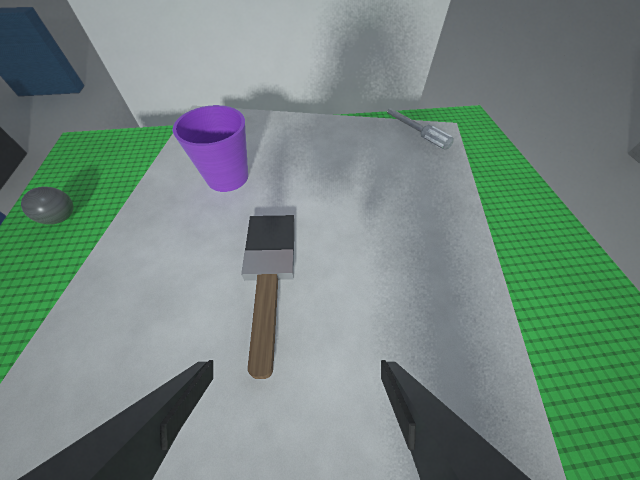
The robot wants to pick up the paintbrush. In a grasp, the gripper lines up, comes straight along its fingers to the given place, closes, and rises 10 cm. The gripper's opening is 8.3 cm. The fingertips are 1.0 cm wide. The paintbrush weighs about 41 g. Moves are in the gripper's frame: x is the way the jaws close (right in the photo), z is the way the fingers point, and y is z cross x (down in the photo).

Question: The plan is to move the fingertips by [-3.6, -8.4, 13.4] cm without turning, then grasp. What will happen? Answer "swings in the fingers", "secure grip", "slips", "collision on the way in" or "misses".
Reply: misses

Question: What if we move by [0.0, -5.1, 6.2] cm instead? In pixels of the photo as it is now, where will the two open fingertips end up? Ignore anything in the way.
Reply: [244, 251] and [362, 251]

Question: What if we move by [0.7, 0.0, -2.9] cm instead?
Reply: [205, 409] and [416, 409]

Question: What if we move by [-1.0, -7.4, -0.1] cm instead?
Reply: [187, 219] and [363, 220]

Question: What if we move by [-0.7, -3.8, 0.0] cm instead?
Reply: [198, 294] and [368, 294]
